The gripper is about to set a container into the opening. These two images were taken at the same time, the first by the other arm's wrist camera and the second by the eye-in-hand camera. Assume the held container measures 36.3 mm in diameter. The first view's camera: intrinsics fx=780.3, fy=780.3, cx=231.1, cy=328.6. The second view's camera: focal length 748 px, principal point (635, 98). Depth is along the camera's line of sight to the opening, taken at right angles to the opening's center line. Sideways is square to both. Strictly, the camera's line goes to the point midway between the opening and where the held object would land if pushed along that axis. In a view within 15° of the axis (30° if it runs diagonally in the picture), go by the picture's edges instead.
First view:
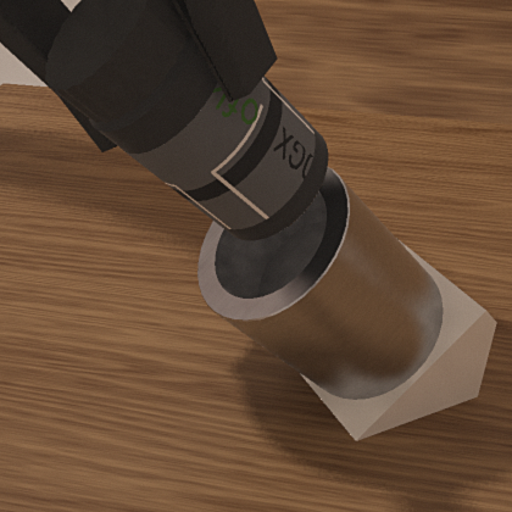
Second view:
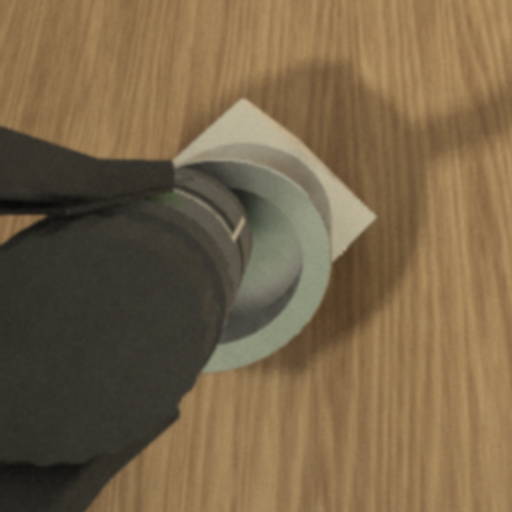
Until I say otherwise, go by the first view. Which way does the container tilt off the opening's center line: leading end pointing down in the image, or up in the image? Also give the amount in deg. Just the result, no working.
2° up

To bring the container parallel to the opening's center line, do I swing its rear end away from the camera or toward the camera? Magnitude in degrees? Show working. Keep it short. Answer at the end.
Leading end at (276, 186)
50 mm back along its center line: (150, 73)
If it were straight, that would be at (156, 69)
The difference has a component of 2.3 px away from the camera
At about 2.04 px/mm, that's 2.3 / 2.04 = 1.1 mm
Its rear end leans asin(1.1 / 50) = 1° that way, so its leading end points toward the camera
Answer: 1° toward
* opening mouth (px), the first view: (268, 237)
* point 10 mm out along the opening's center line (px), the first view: (247, 220)
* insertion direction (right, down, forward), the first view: [0.60, 0.42, 0.68]
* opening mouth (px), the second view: (216, 266)
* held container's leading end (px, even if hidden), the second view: (164, 244)
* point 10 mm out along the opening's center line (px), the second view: (210, 275)
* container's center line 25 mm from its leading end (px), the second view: (139, 272)
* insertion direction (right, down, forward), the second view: [-0.38, -0.01, 0.93]
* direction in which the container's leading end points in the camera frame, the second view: [-0.38, -0.05, 0.92]
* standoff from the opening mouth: 9.7 mm
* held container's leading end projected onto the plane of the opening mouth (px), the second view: (172, 236)
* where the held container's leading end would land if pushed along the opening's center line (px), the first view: (295, 205)
